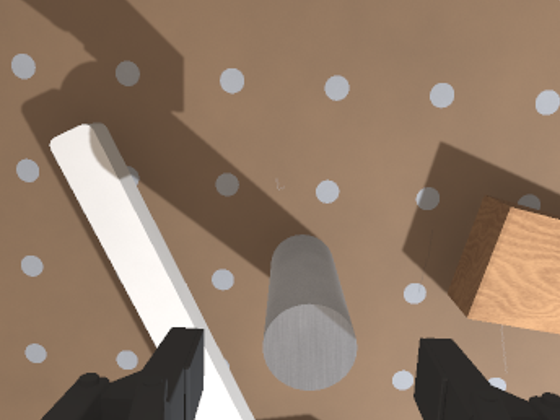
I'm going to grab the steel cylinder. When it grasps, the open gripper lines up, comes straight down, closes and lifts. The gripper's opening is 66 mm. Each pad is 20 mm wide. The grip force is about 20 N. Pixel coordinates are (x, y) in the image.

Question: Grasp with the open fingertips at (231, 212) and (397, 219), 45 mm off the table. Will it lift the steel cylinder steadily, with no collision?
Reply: No
